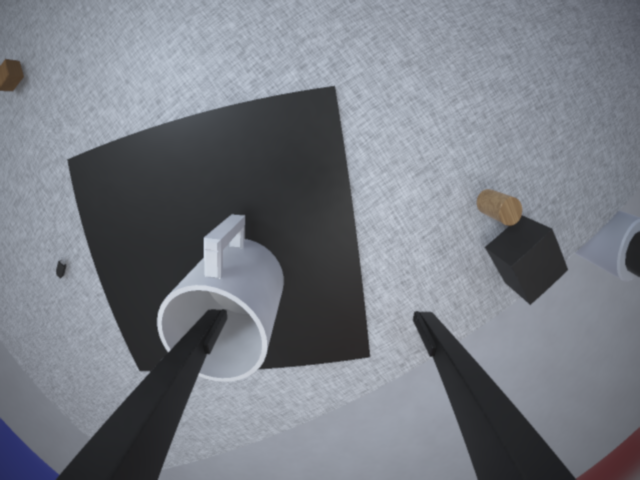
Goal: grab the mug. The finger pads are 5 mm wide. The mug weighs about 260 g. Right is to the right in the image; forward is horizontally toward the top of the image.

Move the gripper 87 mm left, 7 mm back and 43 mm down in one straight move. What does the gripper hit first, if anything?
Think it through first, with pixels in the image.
Path of the gripper's tip: [320, 316] to [185, 286]
Height above the table: 151 mm to 108 mm
Nothing is in the way.
Answer: Nothing

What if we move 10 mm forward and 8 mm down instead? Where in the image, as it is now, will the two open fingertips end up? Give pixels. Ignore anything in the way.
[229, 288] and [411, 290]

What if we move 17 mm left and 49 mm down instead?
[223, 273] and [366, 275]

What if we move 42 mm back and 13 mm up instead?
[233, 394] and [406, 395]

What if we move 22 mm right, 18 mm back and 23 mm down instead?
[280, 321] and [435, 320]
